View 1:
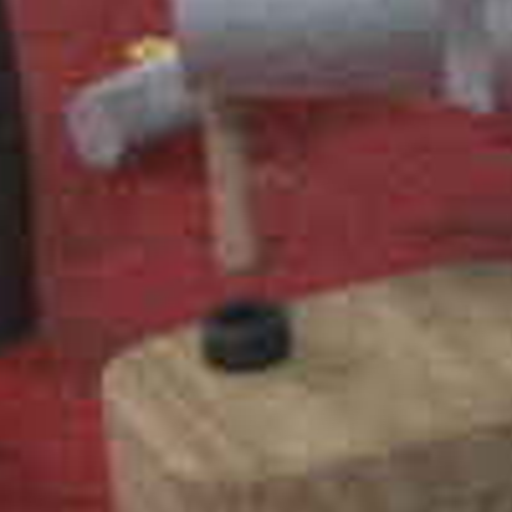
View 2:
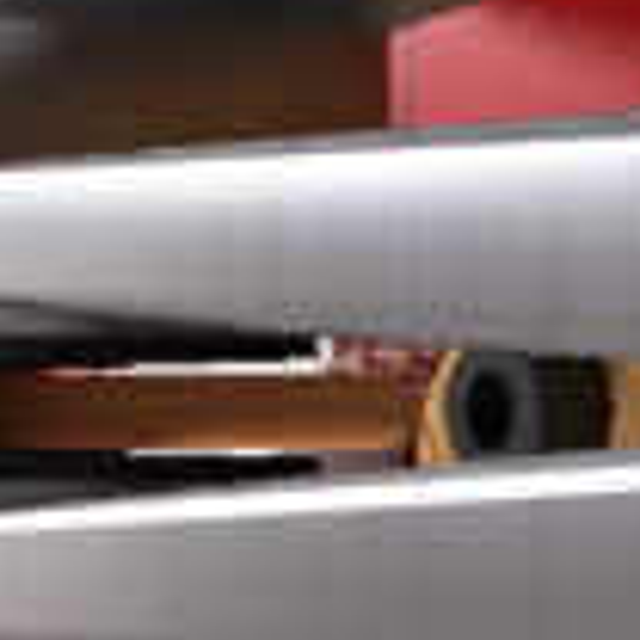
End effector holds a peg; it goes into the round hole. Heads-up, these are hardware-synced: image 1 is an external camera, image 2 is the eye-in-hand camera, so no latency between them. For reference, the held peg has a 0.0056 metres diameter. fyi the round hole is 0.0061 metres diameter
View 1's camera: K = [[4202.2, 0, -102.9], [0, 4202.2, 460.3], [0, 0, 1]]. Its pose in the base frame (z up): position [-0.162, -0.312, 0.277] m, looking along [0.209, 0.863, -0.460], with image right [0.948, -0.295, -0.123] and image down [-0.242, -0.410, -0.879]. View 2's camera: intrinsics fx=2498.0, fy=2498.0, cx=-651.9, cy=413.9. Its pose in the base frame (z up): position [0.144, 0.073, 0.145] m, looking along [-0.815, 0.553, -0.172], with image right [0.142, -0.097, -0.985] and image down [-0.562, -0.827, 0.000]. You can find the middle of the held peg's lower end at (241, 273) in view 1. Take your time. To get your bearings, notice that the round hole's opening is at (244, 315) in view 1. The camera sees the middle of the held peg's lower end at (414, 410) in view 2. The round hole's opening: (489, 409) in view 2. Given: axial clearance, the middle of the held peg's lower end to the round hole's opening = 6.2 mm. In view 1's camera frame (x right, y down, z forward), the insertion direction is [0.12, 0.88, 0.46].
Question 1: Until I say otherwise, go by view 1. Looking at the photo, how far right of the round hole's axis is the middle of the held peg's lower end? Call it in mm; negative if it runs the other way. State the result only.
+0.2

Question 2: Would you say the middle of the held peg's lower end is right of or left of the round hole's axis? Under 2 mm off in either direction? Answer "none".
none

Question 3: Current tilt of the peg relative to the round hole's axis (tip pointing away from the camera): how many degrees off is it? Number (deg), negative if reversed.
0

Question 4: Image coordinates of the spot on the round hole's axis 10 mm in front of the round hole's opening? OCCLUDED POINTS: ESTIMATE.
(237, 248)

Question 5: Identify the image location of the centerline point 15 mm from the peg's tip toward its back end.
(232, 171)

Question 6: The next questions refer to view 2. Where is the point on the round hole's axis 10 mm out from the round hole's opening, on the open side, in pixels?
(366, 409)

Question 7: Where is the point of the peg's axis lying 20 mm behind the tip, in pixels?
(163, 410)

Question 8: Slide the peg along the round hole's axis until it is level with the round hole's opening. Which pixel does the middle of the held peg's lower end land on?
(491, 410)

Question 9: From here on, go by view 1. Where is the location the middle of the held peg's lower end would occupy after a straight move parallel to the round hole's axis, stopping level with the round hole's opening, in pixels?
(245, 315)
